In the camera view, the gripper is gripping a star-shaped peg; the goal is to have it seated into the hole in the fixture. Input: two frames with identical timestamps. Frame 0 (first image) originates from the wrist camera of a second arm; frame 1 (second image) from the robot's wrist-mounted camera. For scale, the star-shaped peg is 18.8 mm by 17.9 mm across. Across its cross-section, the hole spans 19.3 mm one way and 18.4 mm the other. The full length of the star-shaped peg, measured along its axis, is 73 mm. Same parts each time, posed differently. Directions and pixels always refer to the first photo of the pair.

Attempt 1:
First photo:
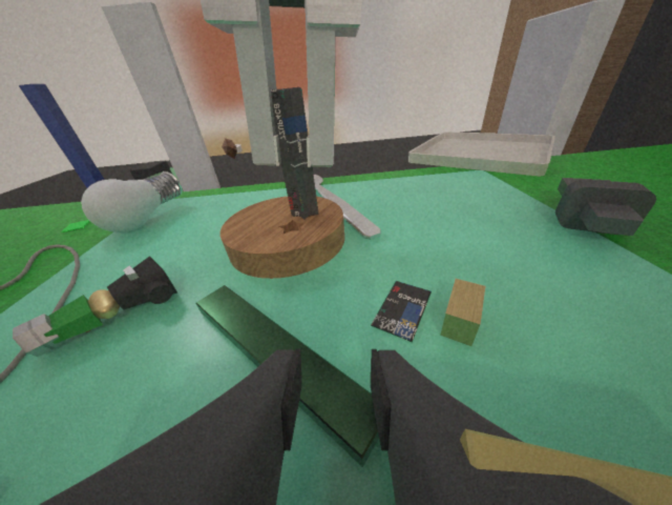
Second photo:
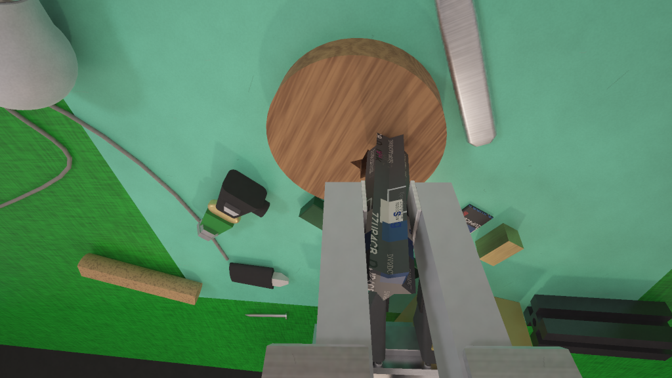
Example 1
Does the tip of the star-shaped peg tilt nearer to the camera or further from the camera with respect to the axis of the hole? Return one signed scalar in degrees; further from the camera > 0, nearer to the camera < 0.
-1
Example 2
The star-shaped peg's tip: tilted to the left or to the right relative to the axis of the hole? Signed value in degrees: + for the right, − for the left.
0
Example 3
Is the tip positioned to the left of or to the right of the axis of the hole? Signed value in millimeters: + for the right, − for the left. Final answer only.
10.3
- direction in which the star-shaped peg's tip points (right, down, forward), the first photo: [0.08, 0.82, 0.56]

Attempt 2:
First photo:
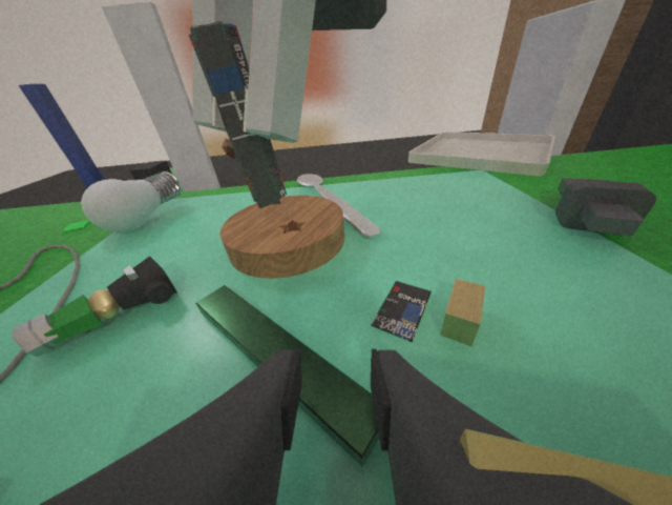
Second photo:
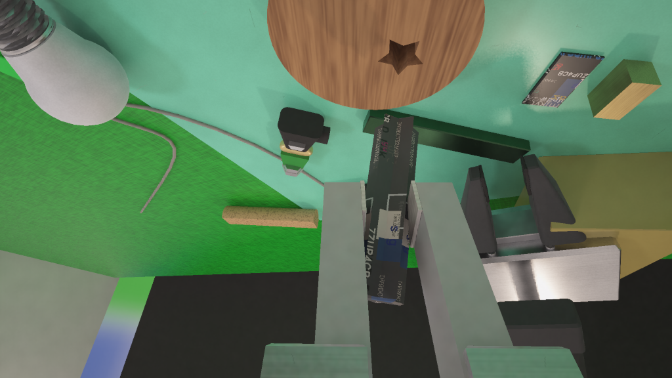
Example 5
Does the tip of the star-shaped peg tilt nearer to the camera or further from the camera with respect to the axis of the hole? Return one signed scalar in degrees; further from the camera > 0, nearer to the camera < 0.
1
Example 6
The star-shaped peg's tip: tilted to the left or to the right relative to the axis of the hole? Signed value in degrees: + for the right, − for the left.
5
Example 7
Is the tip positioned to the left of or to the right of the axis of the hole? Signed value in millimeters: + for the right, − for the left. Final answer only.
-9.2
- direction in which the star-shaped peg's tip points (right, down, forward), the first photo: [0.16, 0.79, 0.59]

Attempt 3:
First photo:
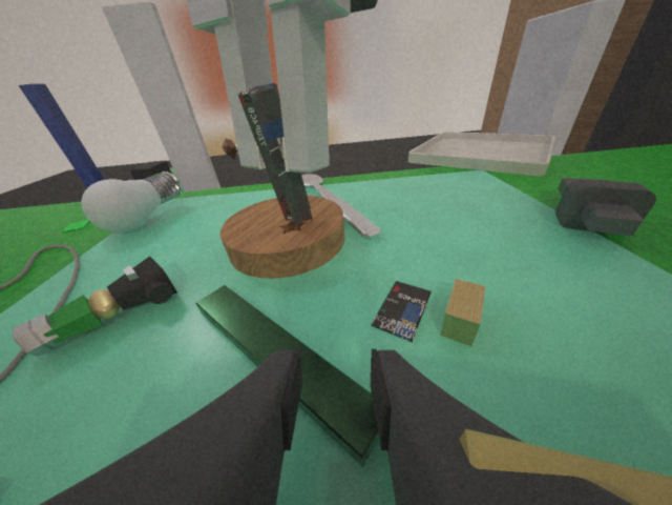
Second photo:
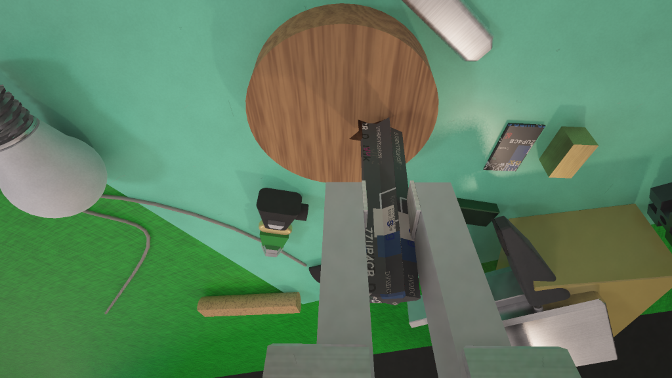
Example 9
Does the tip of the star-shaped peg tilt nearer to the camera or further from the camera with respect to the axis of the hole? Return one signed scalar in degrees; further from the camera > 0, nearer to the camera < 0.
8
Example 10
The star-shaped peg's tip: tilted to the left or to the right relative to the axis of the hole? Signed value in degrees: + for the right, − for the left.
7
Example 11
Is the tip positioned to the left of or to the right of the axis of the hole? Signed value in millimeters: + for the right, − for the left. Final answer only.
6.2
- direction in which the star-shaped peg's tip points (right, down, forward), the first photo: [0.16, 0.71, 0.69]

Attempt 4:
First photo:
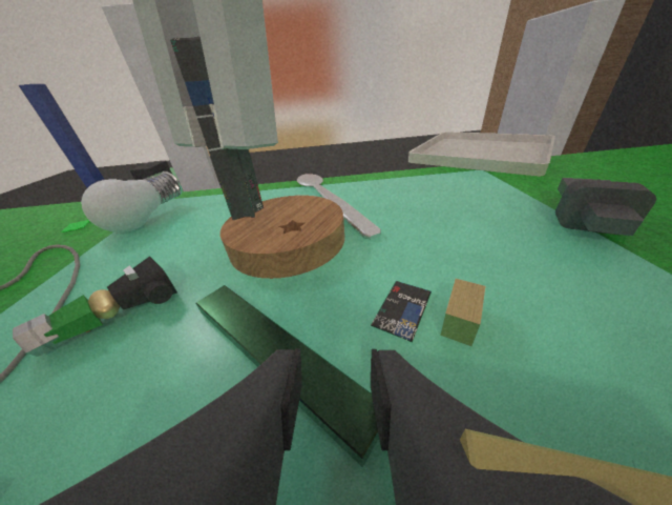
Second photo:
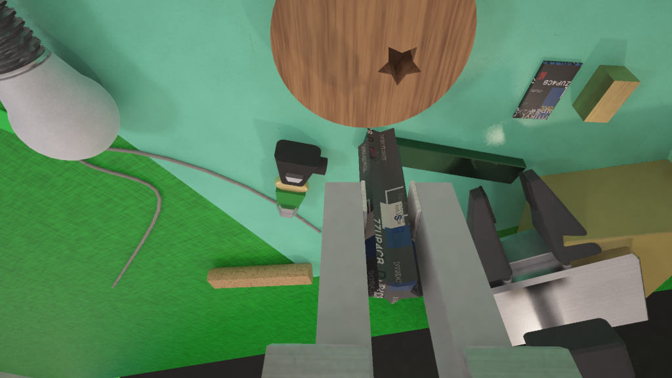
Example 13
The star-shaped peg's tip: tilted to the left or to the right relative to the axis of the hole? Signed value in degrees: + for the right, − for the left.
0
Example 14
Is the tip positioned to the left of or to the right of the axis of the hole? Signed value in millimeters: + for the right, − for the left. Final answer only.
-24.0
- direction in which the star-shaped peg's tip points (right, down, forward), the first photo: [0.07, 0.82, 0.57]
